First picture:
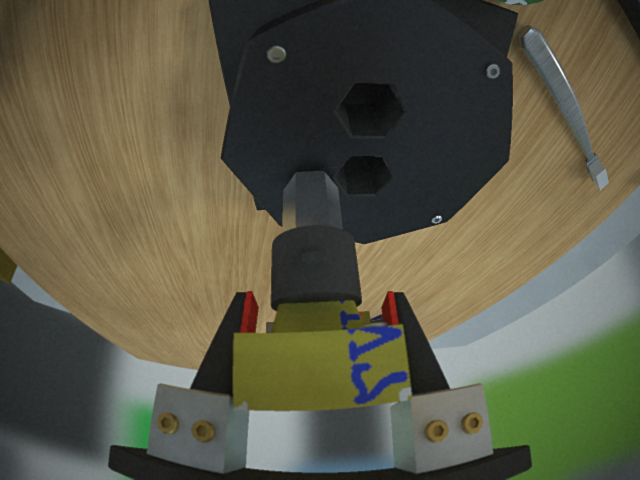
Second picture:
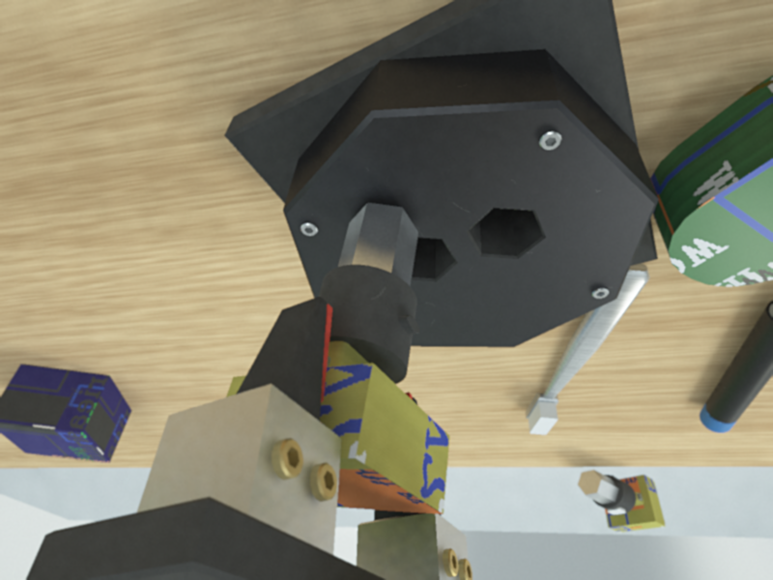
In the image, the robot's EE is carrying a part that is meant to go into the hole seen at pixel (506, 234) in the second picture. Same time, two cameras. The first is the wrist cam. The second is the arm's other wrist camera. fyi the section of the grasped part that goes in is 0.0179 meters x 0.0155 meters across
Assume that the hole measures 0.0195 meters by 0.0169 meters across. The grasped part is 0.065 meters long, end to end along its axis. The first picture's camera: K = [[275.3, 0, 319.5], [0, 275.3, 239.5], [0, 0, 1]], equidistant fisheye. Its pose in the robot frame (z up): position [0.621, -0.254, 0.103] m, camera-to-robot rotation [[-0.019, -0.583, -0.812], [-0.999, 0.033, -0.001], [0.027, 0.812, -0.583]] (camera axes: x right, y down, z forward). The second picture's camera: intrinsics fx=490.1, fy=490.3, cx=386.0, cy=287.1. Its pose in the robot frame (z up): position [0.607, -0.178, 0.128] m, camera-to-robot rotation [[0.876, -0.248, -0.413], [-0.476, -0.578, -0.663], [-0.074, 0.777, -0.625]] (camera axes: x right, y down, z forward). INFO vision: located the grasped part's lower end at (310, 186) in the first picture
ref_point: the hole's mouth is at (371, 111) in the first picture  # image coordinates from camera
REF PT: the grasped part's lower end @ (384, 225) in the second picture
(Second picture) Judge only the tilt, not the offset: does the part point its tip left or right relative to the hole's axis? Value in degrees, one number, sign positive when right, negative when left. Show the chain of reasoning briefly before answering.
Tip at (384, 225)
50 mm back along its center line: (345, 409)
If it were straight, that would be at (364, 404)
The difference has a component of 21.1 px left
At about 4.99 px/mm, that's 21.1 / 4.99 = 4.2 mm
Its tail end leans asin(4.2 / 50) = 5° that way, so its tip points right
Final answer: 5

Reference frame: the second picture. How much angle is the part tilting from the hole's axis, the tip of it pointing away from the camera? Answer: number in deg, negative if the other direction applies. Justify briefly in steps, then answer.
Tip at (384, 225)
50 mm back along its center line: (345, 409)
If it were straight, that would be at (364, 404)
The difference has a component of 7.6 px farther from the camera
At about 2.35 px/mm, that's 7.6 / 2.35 = 3.2 mm
Its tail end leans asin(3.2 / 50) = 4° that way, so its tip points closer to the camera
Final answer: -4

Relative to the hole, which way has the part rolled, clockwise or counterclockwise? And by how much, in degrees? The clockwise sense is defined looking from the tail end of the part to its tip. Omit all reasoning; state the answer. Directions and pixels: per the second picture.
Clockwise, 1°

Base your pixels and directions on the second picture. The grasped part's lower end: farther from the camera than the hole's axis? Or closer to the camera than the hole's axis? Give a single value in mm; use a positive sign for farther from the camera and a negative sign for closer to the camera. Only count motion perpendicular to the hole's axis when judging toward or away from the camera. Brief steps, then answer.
The second picture: tip at (384, 225), hole at (506, 234)
The first picture: tip at (310, 186), hole at (371, 111)
Let g be the gap along the axis, d the offset away from the second picture's camera, and s the offset to the right in the second picture
s ≈ -31.4 mm
In the second picture it looks -6.5 mm out along the axis: 0.71 g + 0.69 d + 0.12 s = -6.5
In the first picture it looks -26.7 mm across the axis (right is positive): 0.69 d + 0.72 s = -26.7
Solving: g = 1.9 mm, d = -5.9 mm
Final answer: -5.9

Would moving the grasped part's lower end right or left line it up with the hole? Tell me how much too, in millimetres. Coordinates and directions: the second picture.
Right, 31.4 mm

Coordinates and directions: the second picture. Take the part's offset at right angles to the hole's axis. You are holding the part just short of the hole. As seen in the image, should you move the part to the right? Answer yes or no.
Yes
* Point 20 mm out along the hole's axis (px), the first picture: (386, 154)
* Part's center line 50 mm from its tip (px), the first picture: (318, 345)
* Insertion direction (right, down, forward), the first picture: [-0.03, -0.81, 0.58]
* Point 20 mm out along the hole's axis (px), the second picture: (512, 294)
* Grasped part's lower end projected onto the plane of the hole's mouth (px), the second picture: (384, 220)
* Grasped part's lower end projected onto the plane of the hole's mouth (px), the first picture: (310, 183)

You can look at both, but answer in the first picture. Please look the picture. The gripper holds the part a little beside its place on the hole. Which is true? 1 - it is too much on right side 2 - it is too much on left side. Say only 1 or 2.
2

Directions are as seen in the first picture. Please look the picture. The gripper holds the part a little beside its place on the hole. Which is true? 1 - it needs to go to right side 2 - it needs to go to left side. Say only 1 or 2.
1
